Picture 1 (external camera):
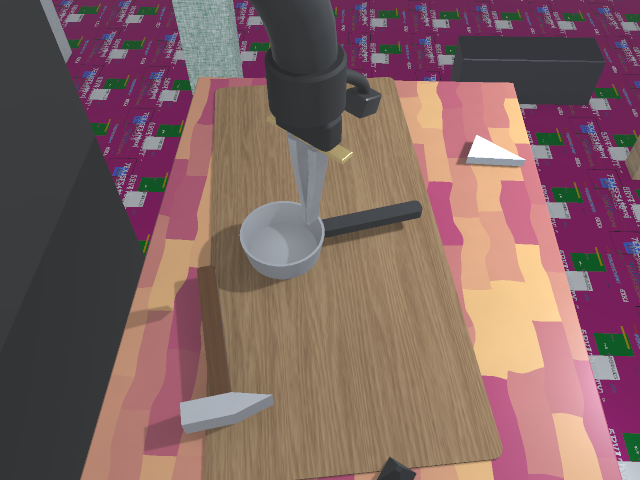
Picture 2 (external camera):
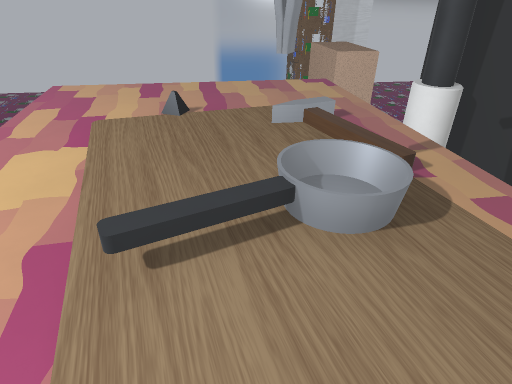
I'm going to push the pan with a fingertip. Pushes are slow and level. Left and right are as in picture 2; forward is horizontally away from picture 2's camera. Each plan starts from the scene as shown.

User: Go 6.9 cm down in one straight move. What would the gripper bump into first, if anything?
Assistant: Nothing

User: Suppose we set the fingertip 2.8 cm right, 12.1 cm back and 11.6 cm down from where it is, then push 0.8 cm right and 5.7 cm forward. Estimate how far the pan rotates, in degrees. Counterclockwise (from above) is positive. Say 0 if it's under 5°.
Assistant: 0

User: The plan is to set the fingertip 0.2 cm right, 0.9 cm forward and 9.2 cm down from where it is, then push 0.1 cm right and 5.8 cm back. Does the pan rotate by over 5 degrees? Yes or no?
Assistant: Yes

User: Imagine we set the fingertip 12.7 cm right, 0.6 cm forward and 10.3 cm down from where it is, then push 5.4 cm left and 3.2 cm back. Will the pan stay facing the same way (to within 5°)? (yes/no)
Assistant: yes

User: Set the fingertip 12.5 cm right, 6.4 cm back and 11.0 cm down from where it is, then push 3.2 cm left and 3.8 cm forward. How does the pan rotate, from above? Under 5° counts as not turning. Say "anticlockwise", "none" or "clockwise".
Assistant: anticlockwise

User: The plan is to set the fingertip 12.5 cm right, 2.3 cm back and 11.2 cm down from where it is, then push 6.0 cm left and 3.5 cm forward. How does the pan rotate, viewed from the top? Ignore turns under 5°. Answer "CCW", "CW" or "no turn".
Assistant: CCW
